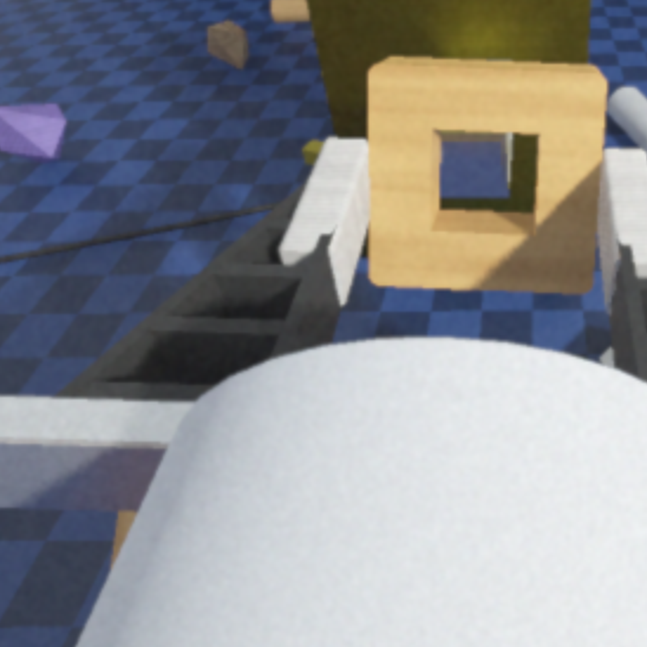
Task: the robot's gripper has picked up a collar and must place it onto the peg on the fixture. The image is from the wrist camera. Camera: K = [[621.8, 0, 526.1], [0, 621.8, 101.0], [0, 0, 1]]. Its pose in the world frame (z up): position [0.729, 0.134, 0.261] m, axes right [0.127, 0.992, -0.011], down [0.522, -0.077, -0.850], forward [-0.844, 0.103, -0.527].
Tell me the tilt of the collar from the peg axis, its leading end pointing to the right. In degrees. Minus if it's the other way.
2.6

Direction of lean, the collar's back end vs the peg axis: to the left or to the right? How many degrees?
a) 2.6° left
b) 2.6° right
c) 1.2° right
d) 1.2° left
a

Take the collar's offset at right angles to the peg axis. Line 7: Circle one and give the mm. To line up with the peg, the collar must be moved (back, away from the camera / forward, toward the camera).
Back, away from the camera, 14.4 mm

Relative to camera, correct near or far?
Far

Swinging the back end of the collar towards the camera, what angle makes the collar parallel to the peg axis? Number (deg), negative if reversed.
-20.7

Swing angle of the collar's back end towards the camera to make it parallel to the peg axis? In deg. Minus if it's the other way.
-20.7

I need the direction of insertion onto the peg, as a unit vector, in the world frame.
[-0.99, 0.14, 0.00]

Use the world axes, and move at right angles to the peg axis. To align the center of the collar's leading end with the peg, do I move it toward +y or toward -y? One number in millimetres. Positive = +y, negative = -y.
-7.2

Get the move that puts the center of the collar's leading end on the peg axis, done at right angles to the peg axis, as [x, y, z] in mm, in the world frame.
[-1.0, -7.2, -13.5]

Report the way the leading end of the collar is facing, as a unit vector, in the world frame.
[-0.93, 0.12, -0.36]
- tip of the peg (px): (466, 169)
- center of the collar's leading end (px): (488, 165)
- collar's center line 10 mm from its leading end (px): (485, 179)
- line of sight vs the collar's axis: 17.2°
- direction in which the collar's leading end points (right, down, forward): [0.01, -0.19, 0.98]
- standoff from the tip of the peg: 15.5 mm
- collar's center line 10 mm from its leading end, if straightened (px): (485, 194)
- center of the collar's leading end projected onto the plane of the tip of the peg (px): (492, 127)
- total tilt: 20.9°
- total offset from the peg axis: 15.3 mm
